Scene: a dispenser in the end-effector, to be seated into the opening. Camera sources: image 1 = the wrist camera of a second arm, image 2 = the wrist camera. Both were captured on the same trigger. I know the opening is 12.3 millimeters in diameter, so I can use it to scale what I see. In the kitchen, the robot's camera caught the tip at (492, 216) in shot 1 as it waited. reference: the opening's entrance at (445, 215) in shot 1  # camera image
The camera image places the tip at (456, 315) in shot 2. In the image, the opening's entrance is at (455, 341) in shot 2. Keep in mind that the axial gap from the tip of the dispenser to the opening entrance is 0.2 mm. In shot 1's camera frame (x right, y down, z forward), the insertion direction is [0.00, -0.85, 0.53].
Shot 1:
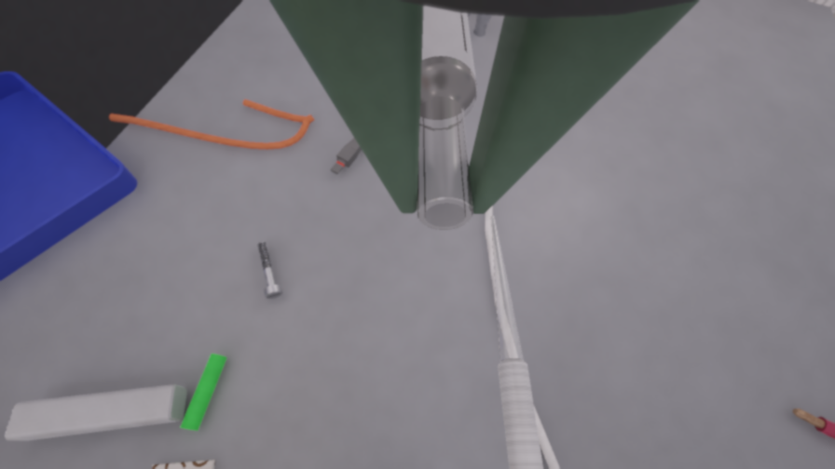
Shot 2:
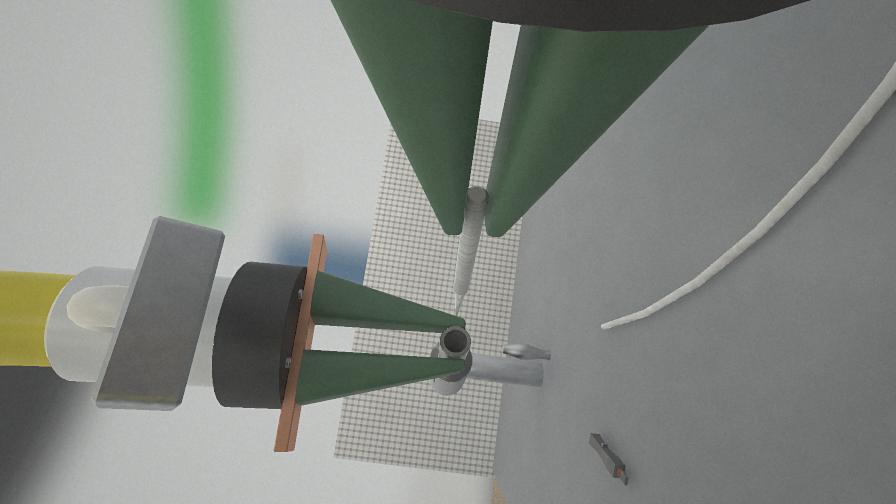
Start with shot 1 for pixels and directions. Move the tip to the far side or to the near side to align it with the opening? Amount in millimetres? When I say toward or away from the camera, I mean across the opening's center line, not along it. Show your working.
Shot 1: tip at (492, 216), opening at (445, 215)
Shot 2: tip at (456, 315), opening at (455, 341)
Let g be the gap along the axis, d the offset away from shot 1's camera, and s the offset to the right in shot 1
s ≈ 13.9 mm
In shot 1 it looks 1.1 mm out along the axis: 0.82 g + 0.57 d - 0.04 s = 1.1
In shot 2 it looks -2.7 mm across the axis (right is positive): 0.93 d - 0.38 s = -2.7
Solving: g = 0.1 mm, d = 2.8 mm
Answer: near side, 2.8 mm
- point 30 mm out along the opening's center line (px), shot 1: (450, 311)
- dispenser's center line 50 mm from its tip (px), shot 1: (516, 395)
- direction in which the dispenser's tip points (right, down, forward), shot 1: [0.00, -0.84, 0.54]
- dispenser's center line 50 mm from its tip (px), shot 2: (461, 282)
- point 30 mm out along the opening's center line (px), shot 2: (458, 326)
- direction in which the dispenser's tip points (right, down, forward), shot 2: [-0.03, 0.42, 0.91]
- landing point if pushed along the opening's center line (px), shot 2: (456, 315)
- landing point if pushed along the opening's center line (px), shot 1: (492, 216)
